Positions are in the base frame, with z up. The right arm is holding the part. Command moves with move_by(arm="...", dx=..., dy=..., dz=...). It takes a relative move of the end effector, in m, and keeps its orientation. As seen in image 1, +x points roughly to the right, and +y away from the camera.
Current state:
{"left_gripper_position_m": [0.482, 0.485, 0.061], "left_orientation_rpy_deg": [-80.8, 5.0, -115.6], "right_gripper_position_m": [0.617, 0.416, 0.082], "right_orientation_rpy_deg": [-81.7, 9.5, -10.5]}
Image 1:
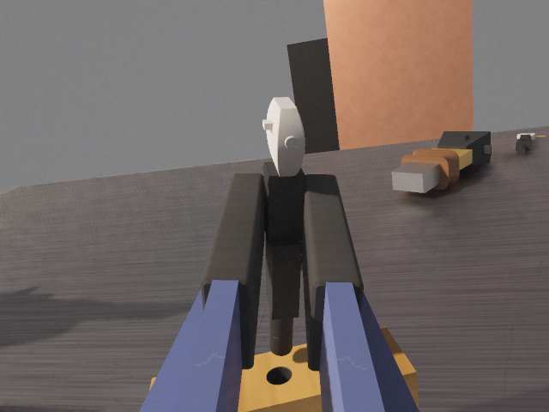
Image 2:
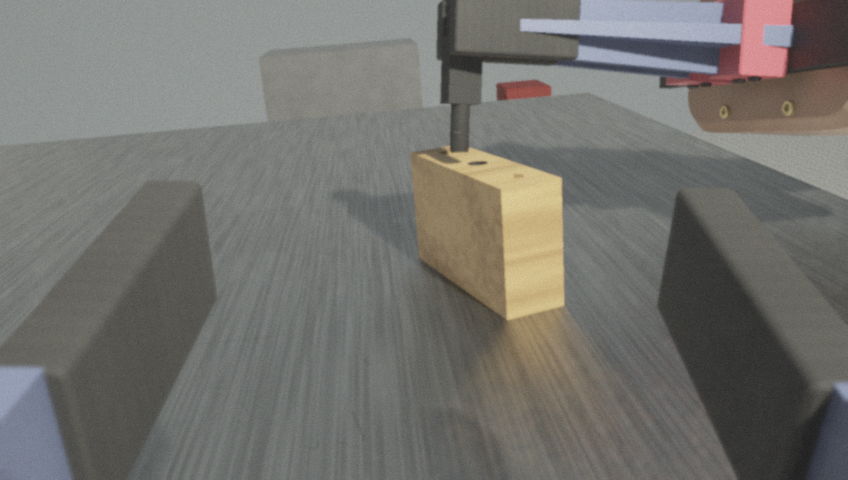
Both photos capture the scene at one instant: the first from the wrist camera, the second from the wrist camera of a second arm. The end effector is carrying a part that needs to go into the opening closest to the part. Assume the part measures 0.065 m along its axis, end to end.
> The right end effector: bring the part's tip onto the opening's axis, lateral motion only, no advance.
move_by(arm="right", dx=-0.002, dy=-0.005, dz=0.000)
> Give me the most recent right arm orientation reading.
[-81.7, 9.5, -10.5]
